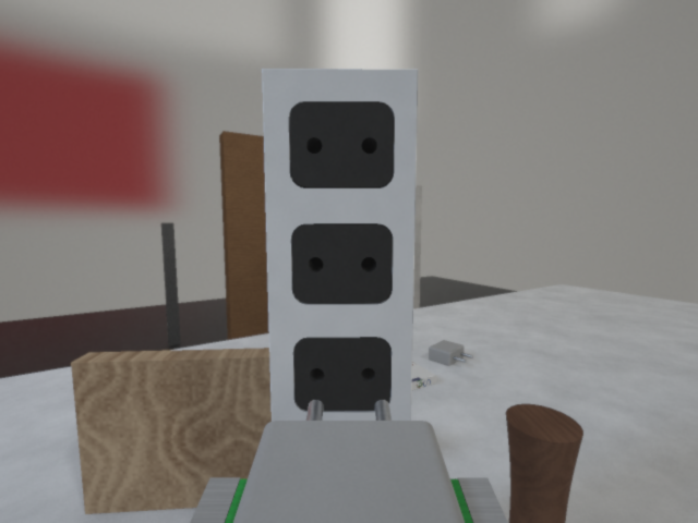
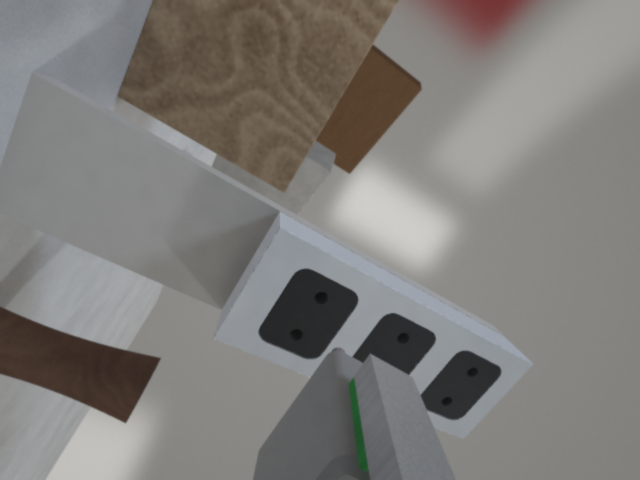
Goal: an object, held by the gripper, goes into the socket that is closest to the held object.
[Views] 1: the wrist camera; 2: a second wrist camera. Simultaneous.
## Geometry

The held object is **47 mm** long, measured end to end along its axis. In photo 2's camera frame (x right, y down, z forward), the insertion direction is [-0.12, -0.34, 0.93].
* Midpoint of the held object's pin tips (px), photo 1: [348, 405]
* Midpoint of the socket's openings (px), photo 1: [342, 375]
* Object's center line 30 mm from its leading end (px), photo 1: [348, 502]
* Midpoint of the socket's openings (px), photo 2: [308, 316]
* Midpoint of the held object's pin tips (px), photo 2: [321, 374]
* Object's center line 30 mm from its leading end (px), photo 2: [322, 464]
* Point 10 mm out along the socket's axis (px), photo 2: [310, 332]
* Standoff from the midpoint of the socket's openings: 27 mm
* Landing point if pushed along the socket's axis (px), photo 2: [313, 324]
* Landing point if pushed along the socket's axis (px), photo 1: [348, 366]
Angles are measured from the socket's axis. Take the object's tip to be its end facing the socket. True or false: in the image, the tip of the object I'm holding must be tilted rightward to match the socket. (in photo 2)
False
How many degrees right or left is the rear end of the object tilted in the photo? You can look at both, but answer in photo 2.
6° left.
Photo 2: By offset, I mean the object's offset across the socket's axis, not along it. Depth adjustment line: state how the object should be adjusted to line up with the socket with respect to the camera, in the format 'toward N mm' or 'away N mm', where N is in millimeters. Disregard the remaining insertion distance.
toward 4 mm
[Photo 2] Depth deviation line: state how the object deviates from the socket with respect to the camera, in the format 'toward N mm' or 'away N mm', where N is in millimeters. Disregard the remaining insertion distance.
away 4 mm
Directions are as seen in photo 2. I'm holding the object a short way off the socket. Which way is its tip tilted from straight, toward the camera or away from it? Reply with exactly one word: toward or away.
away
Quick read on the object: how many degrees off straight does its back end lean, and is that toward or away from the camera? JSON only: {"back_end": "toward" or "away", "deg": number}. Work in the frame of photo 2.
{"back_end": "toward", "deg": 6}
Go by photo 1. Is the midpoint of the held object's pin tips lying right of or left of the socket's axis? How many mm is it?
Right, 2 mm
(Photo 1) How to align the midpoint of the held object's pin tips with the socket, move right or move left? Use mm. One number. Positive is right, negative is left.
-2
